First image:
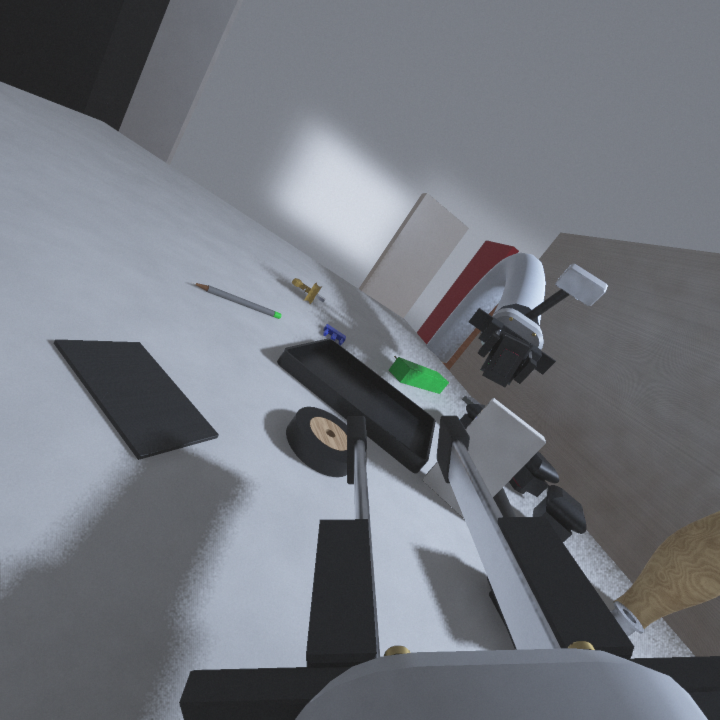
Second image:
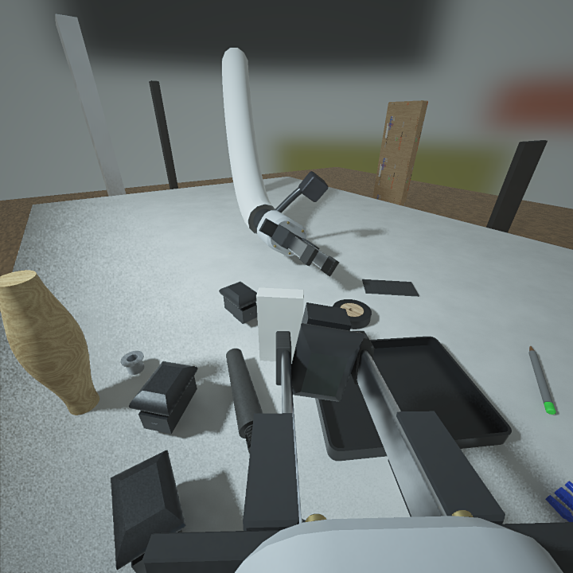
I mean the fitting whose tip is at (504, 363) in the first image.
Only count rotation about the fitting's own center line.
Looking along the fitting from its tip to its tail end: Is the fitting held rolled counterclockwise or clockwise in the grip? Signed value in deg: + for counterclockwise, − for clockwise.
10
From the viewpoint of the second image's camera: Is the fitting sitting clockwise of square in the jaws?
Yes
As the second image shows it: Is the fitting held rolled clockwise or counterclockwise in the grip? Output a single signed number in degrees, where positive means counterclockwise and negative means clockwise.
-10
